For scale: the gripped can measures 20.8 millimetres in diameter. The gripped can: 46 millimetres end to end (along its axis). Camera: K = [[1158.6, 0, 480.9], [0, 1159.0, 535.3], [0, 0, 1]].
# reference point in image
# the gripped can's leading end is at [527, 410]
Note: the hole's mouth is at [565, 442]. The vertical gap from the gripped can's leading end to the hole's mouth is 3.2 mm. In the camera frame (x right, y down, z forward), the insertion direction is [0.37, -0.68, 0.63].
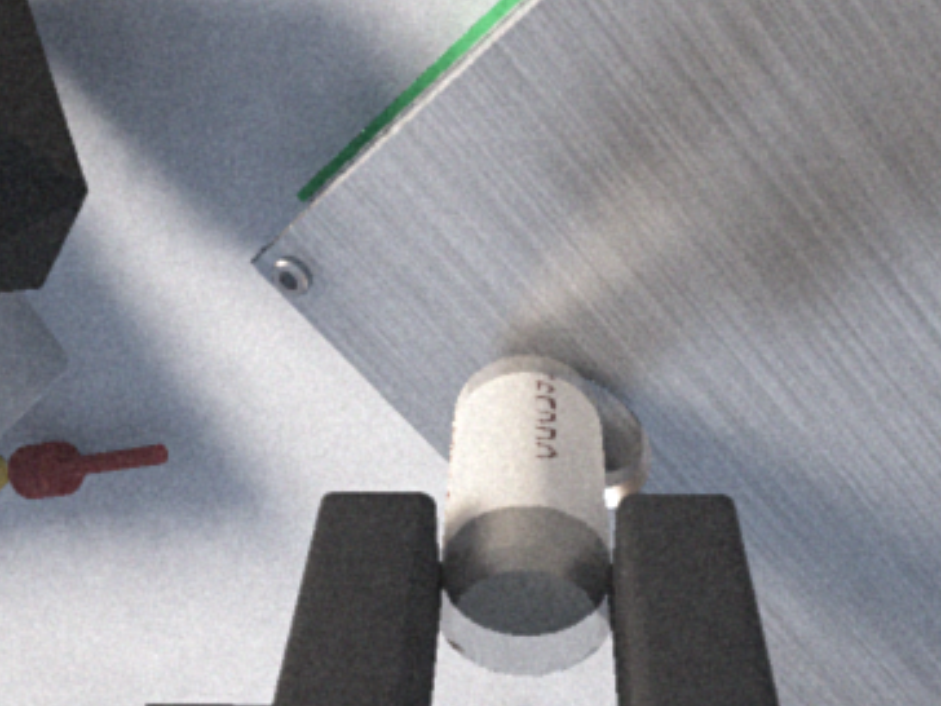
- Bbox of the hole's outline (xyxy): [494, 381, 639, 499]
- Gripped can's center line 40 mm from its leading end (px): [525, 593]
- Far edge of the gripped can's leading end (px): [508, 455]
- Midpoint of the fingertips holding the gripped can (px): [525, 546]
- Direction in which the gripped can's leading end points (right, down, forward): [0.04, -0.63, 0.78]
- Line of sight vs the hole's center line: 45°
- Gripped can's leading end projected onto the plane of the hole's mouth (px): [534, 397]
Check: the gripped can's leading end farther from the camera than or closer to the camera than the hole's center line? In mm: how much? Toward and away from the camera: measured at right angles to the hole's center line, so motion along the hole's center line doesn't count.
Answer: Closer, 5 mm
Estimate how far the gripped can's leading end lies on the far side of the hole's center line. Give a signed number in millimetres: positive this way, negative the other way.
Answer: -5
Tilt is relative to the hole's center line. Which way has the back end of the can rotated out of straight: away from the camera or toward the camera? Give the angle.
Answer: Toward the camera, 15°
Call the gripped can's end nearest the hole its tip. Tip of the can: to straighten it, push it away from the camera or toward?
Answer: Toward
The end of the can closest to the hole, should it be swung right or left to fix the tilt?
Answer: It should be swung right.
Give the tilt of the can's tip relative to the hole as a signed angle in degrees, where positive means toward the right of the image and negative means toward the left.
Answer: -15°
